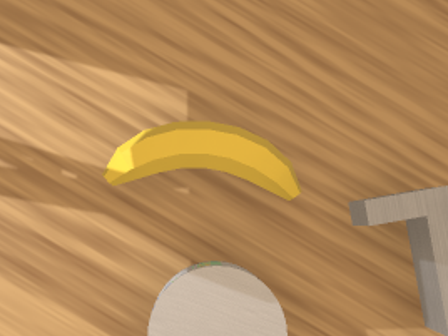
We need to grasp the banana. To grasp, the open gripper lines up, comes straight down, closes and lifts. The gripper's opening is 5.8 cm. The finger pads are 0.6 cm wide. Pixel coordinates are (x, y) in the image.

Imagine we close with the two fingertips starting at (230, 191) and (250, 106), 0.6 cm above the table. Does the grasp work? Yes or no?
Yes
